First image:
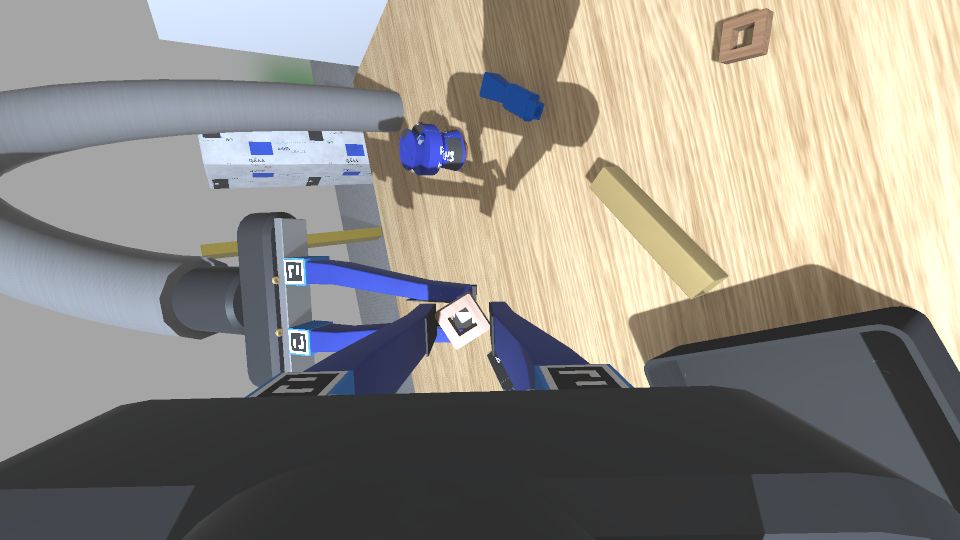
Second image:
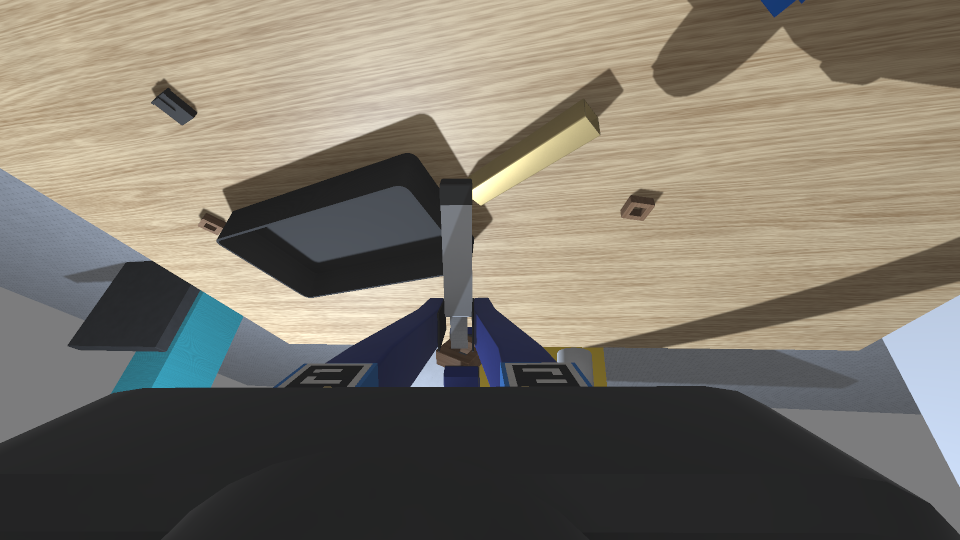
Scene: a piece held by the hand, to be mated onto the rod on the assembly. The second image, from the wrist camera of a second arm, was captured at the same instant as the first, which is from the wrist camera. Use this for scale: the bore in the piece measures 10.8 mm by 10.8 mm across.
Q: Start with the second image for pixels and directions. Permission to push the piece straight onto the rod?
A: Not yet. Roll the piece 33° clockwise, as seen from its tail end. Shift the piece 2 mm to the left. Then push it straight on.
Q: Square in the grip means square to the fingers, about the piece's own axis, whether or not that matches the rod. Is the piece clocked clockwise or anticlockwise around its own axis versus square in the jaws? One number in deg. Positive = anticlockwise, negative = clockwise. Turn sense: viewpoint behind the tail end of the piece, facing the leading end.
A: 31
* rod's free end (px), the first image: x=463, y=320
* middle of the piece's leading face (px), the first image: x=463, y=317
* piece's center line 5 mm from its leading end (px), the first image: x=462, y=320
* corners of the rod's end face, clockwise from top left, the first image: x=454, y=311, x=471, y=312, x=471, y=328, x=454, y=328
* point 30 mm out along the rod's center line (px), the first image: x=460, y=336
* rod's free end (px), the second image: x=459, y=343
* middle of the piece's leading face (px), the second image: x=462, y=346
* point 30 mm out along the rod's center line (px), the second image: x=460, y=388
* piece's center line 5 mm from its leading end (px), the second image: x=462, y=354
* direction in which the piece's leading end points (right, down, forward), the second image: [0.00, -0.91, -0.41]
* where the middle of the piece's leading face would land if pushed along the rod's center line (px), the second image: x=462, y=343
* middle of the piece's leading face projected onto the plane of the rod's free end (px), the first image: x=463, y=317
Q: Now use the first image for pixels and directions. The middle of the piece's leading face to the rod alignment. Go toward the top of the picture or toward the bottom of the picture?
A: down
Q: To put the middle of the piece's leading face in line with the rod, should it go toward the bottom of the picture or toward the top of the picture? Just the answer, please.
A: down
